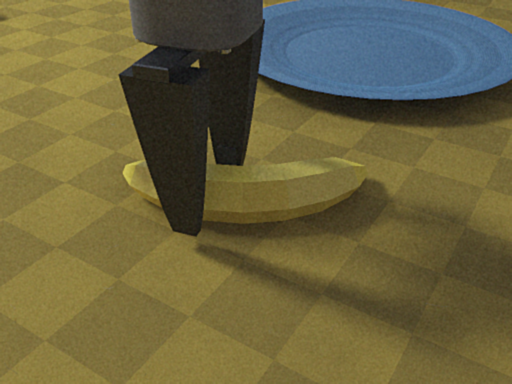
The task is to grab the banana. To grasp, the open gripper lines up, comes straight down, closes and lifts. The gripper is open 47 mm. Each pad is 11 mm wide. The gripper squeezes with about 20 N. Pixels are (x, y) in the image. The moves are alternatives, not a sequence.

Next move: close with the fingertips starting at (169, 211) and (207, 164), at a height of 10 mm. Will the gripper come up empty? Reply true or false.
false

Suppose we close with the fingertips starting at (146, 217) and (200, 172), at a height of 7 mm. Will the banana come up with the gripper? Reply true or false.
true

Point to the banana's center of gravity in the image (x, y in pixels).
(244, 187)

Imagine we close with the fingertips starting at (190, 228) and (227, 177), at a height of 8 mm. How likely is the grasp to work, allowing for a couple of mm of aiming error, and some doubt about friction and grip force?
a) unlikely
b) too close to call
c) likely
c
